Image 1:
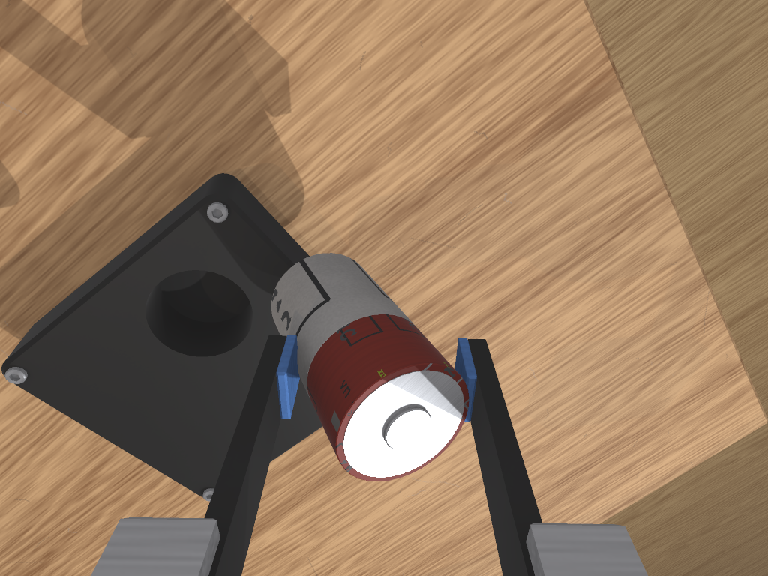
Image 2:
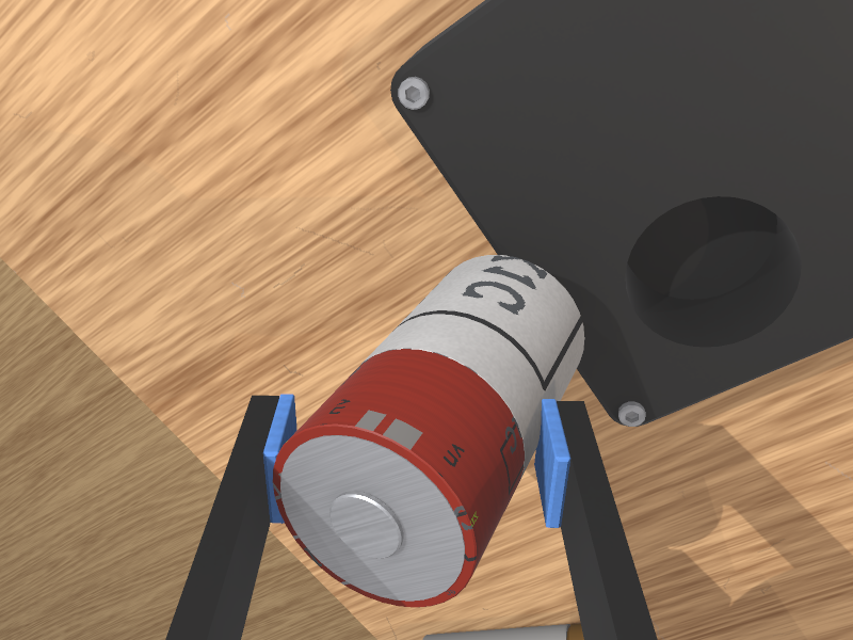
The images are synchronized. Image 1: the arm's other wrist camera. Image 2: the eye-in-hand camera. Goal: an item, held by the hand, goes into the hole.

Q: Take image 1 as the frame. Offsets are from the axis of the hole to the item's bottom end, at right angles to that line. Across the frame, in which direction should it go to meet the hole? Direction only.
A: left
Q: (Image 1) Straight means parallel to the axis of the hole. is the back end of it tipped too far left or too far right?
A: right
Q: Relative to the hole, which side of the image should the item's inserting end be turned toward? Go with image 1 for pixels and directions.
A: Right
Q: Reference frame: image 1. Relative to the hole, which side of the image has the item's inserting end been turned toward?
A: Left
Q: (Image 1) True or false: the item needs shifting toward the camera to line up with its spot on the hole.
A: False
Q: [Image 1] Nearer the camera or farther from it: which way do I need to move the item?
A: Farther from it.
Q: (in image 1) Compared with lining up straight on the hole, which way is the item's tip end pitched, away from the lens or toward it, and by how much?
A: Away from the lens, 2.6°
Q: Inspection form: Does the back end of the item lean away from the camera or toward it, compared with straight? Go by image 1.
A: The back end leans 2.6° toward the camera.
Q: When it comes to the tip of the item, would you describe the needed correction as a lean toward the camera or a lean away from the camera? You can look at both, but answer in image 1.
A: Toward
